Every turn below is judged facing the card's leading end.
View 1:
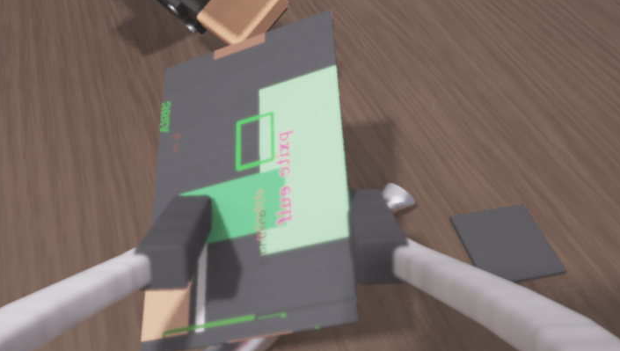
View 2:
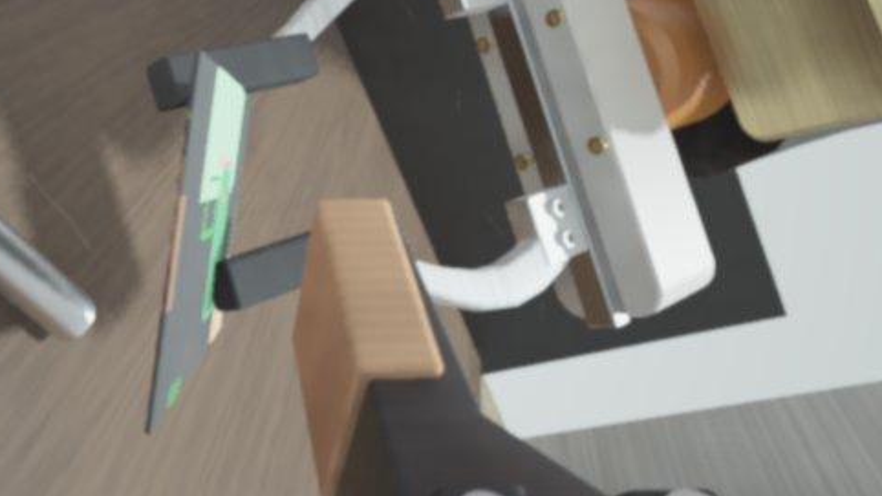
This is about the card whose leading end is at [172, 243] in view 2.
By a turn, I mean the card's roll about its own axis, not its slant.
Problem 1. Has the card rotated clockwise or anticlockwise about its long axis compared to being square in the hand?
Clockwise
